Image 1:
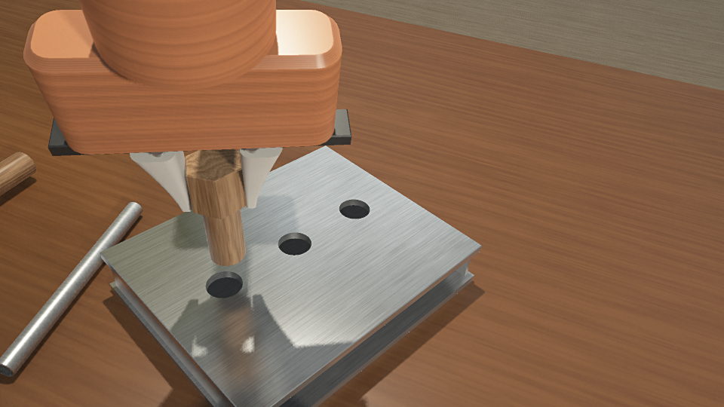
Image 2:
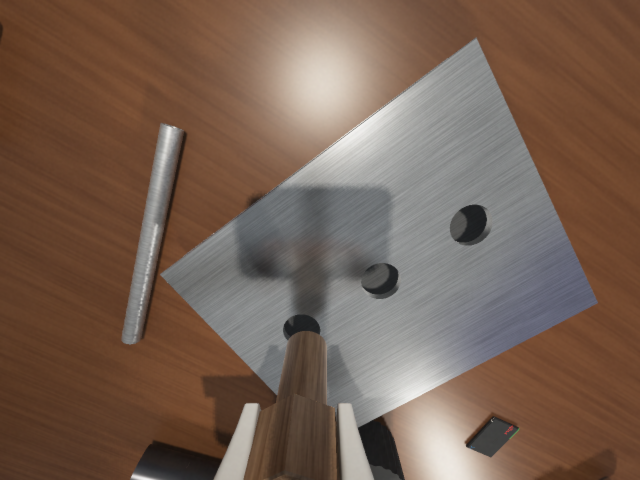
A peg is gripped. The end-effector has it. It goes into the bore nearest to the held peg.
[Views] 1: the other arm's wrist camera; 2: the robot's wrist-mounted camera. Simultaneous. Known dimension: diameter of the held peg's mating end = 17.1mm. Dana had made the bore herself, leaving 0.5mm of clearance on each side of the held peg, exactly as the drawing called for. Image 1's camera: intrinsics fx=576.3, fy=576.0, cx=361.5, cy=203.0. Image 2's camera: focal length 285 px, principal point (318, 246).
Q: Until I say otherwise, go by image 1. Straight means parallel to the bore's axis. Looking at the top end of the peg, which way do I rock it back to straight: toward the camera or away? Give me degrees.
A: Away from the camera, 3°
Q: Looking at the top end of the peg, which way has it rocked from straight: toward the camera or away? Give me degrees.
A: Toward the camera, 3°
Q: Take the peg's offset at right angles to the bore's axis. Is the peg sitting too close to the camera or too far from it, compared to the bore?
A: Too far
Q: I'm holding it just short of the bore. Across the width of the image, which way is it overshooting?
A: To the right.
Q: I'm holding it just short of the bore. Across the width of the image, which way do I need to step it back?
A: To the left.
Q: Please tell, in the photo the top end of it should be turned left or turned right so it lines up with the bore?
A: right
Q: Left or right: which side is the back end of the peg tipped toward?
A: Left
